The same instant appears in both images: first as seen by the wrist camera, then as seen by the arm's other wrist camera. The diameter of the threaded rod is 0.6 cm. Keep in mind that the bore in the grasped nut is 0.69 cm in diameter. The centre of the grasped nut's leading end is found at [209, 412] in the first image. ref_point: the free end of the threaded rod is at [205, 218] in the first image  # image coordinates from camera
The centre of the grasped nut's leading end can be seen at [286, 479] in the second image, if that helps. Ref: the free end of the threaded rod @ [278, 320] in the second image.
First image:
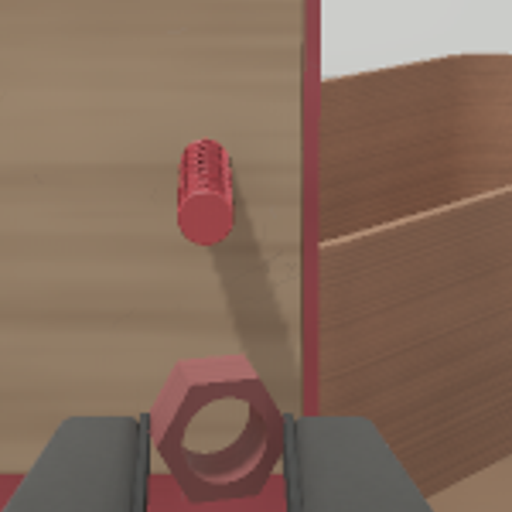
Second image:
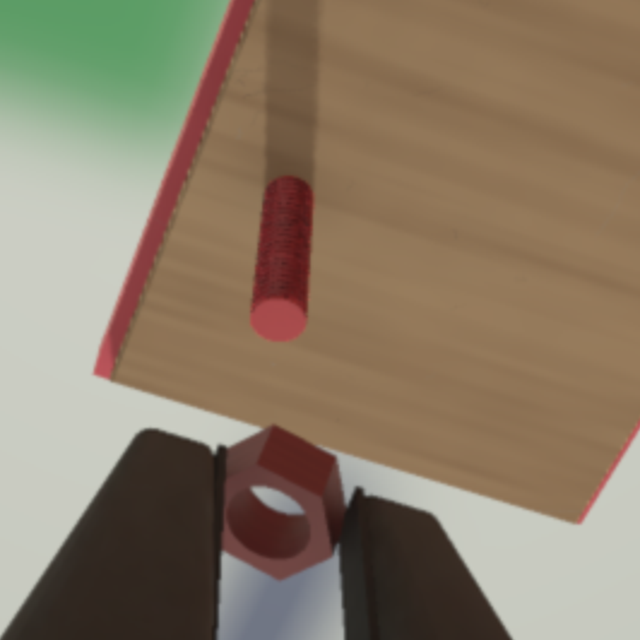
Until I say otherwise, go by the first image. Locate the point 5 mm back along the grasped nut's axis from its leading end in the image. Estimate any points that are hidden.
[225, 440]

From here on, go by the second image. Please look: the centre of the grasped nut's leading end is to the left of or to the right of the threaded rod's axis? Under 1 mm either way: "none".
right

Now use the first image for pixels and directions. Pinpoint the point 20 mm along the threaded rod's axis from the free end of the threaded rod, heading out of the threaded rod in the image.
[205, 288]

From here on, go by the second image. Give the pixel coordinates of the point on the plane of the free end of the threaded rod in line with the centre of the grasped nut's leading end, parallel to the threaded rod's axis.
[300, 262]

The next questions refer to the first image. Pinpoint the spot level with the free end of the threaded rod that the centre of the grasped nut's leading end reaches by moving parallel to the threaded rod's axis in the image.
[208, 291]

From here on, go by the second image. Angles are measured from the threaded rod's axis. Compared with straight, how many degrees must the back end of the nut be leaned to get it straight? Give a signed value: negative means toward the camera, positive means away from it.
+4°

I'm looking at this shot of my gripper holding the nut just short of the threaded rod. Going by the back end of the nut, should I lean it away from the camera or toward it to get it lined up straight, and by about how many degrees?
Away from the camera, 4°

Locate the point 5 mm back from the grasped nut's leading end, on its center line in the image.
[268, 522]

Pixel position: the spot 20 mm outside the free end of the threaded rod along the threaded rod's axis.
[265, 472]

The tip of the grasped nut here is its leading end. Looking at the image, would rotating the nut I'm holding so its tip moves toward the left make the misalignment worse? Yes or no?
No

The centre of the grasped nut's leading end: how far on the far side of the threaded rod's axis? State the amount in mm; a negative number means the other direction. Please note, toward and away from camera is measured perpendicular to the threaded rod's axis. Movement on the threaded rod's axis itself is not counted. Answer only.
-7.5

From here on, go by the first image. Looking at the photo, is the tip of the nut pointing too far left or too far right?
It's pointing too far left.
